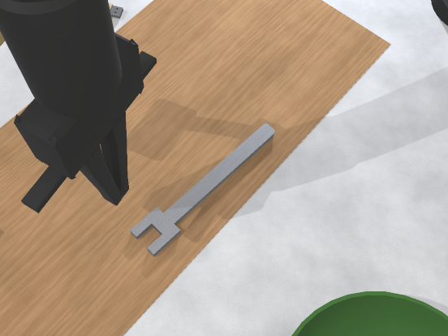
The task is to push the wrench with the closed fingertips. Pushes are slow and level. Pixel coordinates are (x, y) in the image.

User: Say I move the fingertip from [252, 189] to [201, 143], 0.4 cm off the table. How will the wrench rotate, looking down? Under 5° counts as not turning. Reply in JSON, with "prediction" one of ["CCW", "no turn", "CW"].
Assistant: {"prediction": "CCW"}
